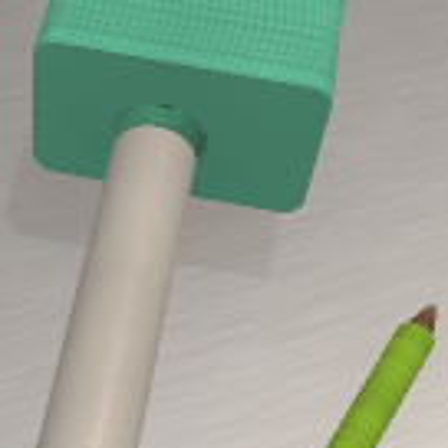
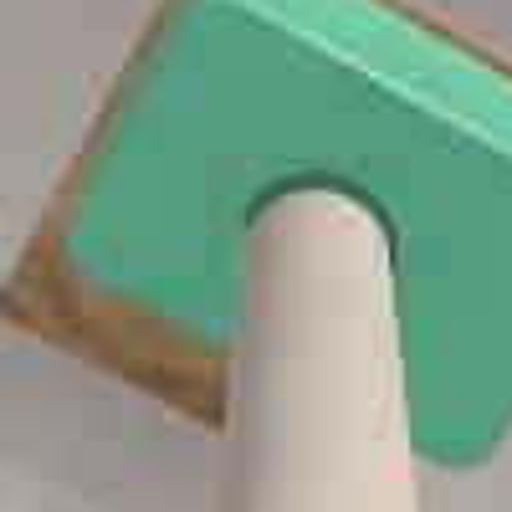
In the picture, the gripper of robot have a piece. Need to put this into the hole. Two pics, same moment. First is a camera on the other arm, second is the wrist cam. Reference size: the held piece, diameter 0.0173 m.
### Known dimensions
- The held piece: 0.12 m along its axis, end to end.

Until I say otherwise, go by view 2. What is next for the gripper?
It's lined up and straight, so push it straight in.
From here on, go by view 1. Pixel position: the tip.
x=154, y=156
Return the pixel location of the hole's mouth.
x=159, y=139
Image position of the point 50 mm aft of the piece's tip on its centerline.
x=109, y=353
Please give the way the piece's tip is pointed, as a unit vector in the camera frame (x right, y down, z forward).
[0.17, -0.80, 0.57]
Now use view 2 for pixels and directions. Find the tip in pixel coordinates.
x=314, y=260
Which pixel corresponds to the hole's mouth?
x=314, y=251
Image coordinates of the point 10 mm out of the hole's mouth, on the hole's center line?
x=315, y=278
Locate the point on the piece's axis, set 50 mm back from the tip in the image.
x=315, y=427
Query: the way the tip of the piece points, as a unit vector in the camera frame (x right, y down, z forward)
[0.00, -0.47, 0.88]
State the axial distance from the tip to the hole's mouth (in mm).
5 mm
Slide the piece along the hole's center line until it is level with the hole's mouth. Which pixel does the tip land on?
x=314, y=246
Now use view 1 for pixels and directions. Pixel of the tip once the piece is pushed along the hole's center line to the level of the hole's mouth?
x=158, y=137
